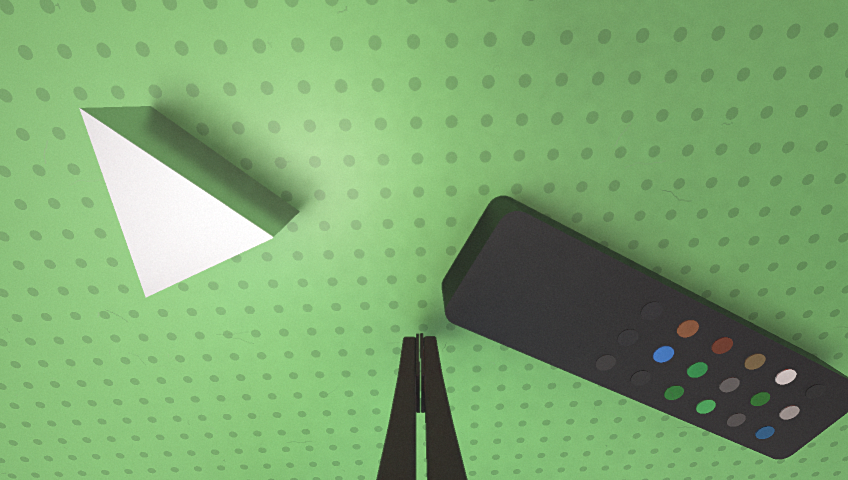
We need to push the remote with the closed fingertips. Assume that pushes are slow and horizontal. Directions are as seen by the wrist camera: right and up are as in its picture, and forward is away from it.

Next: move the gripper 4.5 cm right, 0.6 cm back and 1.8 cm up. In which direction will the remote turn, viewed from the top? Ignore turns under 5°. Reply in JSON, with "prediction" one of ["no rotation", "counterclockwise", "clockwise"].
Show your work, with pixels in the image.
The push goes from (419, 350) to (549, 305).
In the image, it goes mostly right.
The center of mass is at (655, 341). Projected to the push's height, it's at (661, 347).
The push's line passes above the center of mass.
Pushing right, above the center of mass, turns it clockwise.
Answer: {"prediction": "clockwise"}
